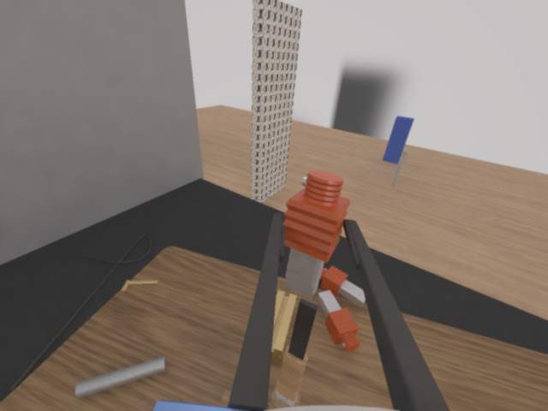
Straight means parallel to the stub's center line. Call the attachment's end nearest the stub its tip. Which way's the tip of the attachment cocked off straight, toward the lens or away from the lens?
Toward
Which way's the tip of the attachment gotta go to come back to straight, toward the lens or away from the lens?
Away
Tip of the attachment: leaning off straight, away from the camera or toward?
Toward
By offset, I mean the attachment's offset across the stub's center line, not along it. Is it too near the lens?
No
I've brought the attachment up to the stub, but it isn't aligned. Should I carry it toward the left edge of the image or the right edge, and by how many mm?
The right edge, 8 mm
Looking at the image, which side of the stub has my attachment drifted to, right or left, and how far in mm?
Left, 8 mm
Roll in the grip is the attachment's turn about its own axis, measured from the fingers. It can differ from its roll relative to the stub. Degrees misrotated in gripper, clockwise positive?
+25°
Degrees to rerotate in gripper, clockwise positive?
-25°
